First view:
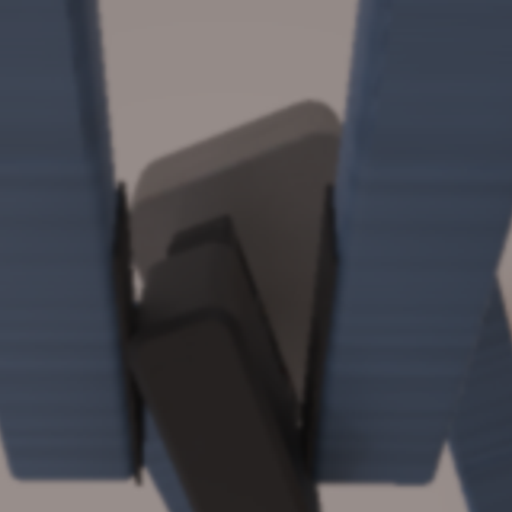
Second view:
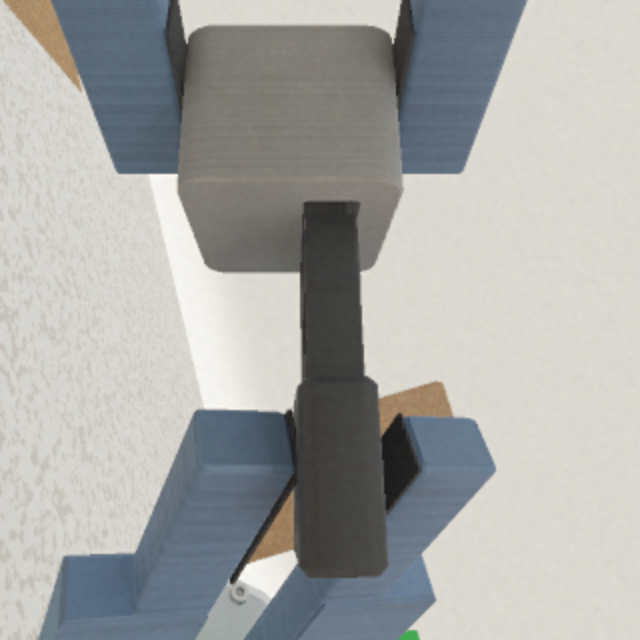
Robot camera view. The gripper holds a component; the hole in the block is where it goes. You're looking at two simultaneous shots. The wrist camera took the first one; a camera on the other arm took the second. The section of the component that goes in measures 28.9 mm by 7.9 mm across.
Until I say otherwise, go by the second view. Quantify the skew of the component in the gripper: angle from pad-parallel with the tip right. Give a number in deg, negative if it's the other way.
0
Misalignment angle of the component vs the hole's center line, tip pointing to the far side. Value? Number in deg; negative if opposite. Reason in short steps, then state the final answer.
If it were straight, the component would be seen about 71° from end-on
It's seen about 71° from end-on
Its tail end leans 71 - 71 = 0°
So: 0
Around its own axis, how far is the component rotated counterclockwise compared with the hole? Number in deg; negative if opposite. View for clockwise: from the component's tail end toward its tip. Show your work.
Across its tip, its midline runs from (301, 243) to (348, 243)
Matched to the hole, that would run from (301, 243) to (348, 242)
So it's rolled about 1° clockwise
So: -1
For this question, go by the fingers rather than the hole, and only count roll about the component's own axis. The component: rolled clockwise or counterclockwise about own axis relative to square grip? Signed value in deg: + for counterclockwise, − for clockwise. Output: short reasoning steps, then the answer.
Across its tip, its midline runs from (301, 243) to (348, 243)
Square in the fingers, that would run from (303, 240) to (346, 245)
So it's rolled about 21° counterclockwise
So: 21
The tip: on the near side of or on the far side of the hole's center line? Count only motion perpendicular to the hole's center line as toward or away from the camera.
Far side
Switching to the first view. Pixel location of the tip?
(234, 315)
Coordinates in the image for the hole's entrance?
(242, 336)
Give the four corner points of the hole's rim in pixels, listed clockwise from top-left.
(171, 246), (232, 223), (306, 419), (250, 439)
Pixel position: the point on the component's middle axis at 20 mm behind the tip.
(234, 370)
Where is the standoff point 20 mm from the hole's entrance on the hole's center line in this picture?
(243, 393)
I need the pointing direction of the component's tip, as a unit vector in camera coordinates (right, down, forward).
[0.01, -0.49, 0.87]
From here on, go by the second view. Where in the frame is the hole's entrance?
(327, 235)
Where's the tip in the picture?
(325, 243)
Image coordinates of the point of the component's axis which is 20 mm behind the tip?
(329, 365)
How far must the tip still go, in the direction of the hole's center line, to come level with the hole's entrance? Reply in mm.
0.2 mm
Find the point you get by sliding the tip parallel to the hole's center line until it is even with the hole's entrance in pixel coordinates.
(325, 241)
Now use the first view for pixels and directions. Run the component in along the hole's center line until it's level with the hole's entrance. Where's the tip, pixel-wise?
(234, 314)
